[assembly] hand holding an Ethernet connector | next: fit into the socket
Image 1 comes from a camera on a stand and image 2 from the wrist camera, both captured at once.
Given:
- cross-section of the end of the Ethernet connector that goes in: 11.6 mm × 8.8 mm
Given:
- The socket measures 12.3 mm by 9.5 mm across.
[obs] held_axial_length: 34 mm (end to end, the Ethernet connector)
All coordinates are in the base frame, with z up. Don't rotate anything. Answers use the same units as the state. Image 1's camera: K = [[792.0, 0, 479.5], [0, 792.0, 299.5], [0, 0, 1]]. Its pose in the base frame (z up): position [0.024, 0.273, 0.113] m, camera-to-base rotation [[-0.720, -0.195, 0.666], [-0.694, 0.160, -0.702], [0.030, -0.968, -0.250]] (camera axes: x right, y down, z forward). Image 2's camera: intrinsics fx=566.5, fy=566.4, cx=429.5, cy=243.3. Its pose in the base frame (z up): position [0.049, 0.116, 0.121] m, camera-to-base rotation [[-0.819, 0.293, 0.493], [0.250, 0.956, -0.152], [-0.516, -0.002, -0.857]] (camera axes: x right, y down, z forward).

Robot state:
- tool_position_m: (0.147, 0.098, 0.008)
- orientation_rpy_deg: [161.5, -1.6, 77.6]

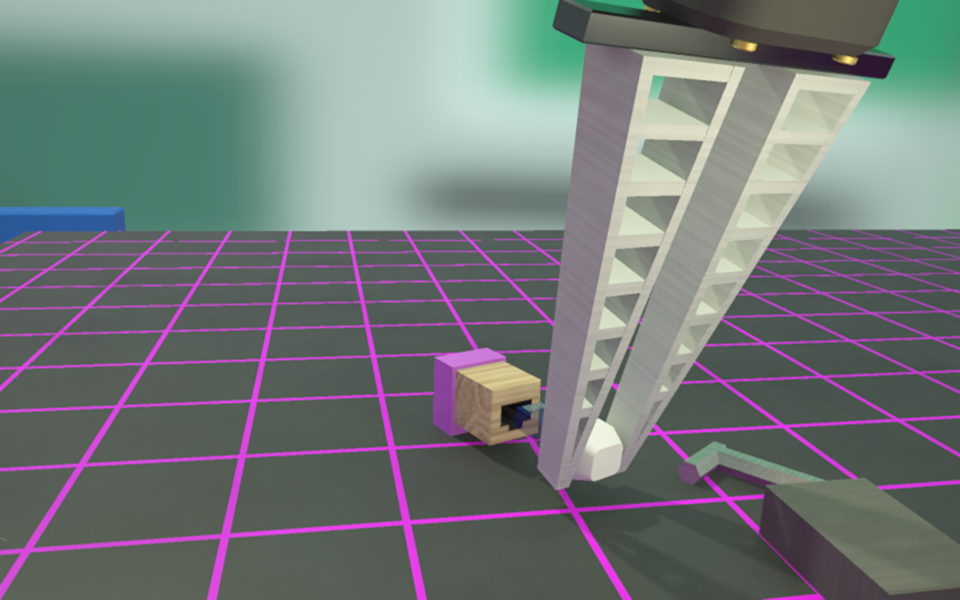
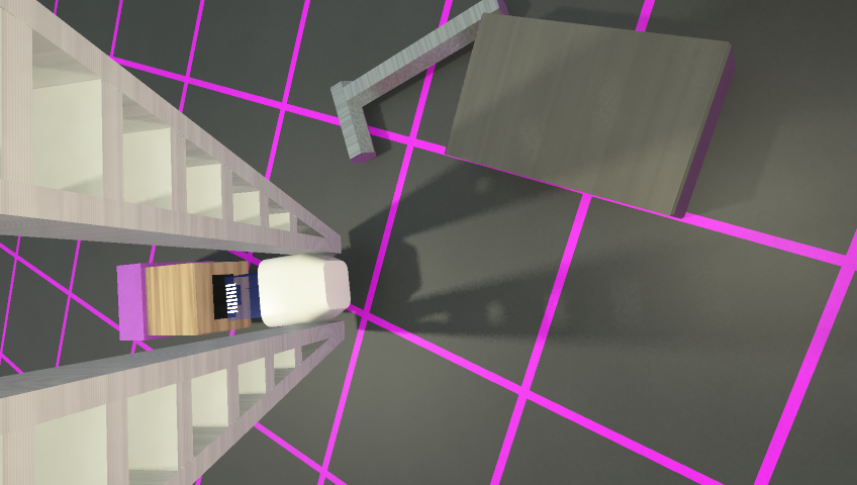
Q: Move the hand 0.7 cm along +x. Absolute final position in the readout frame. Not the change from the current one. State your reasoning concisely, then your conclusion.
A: Now at (0.147, 0.098, 0.008)
Move by (0.007, 0.000, 0.000)
x: 0.147 + 0.007 = 0.154
y: 0.098 + 0.000 = 0.098
z: 0.008 + 0.000 = 0.008
Answer: (0.154, 0.098, 0.008)
